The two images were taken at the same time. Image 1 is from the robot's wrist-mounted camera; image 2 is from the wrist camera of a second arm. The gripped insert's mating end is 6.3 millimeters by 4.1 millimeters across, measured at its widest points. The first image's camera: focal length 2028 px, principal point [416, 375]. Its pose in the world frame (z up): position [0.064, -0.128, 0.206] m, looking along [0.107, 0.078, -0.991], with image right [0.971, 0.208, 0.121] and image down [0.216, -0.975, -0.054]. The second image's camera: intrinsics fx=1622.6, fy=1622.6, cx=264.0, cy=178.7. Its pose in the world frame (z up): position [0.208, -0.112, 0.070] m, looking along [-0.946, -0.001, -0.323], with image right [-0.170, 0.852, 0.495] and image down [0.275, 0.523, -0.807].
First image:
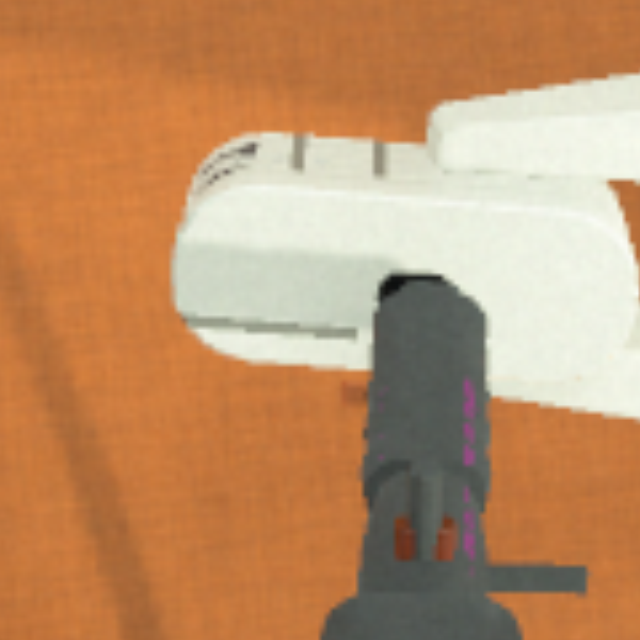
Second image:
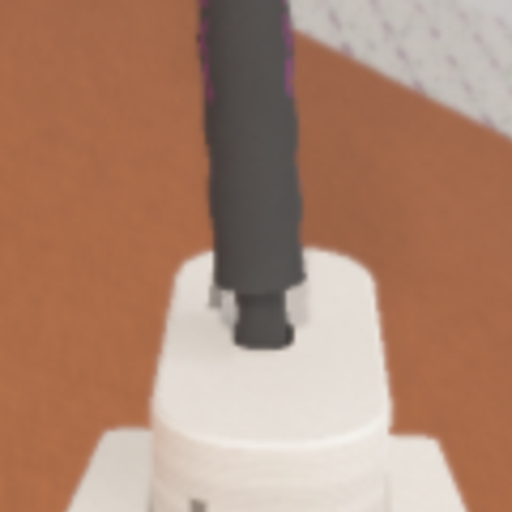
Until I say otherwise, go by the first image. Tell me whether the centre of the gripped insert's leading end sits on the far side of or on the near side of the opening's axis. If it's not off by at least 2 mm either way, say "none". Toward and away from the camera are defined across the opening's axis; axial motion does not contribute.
none
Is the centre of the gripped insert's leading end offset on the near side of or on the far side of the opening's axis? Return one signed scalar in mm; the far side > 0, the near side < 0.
0.2
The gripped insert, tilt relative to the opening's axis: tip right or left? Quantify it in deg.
right, 1°
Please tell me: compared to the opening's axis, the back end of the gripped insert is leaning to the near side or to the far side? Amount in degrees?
far side, 4°
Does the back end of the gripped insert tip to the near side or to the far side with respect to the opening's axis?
far side
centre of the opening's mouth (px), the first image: [416, 297]
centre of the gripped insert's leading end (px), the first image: [430, 300]
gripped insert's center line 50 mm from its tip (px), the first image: [422, 610]
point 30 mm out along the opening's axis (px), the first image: [418, 439]
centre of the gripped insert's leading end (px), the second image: [262, 336]
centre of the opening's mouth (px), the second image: [263, 333]
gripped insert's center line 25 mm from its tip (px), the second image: [245, 39]
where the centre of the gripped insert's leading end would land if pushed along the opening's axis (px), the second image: [262, 340]
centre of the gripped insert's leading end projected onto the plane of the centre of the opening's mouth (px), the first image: [430, 298]
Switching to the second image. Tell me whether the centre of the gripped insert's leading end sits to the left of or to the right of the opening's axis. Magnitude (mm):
left, 0.1 mm
